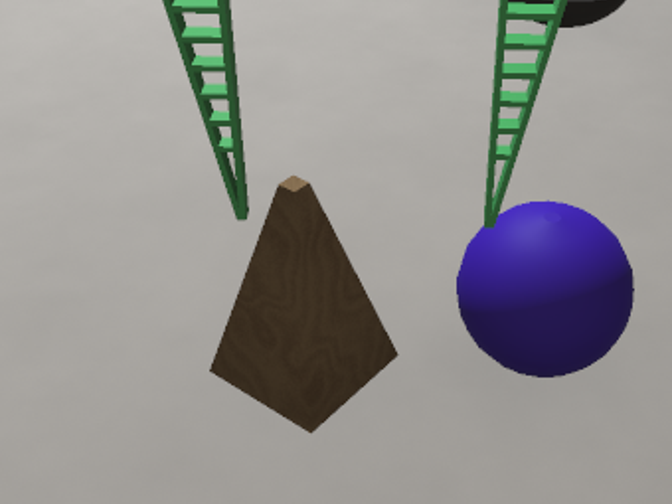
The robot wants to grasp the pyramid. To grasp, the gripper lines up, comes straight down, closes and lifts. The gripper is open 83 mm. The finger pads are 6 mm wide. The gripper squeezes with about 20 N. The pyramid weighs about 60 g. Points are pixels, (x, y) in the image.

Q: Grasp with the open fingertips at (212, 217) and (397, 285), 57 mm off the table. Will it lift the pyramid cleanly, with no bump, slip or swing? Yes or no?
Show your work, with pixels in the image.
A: Way in: clear.
The fingers overlap it by 30 mm from their tips.
Width at the pads: 24 mm
Once gripped, the pads press on it about 15° from head-on.
Weight: about 60 g
Center of mass: (301, 315), 1 mm horizontally from the middle of where it's gripped
The pads can hold that.
Answer: Yes
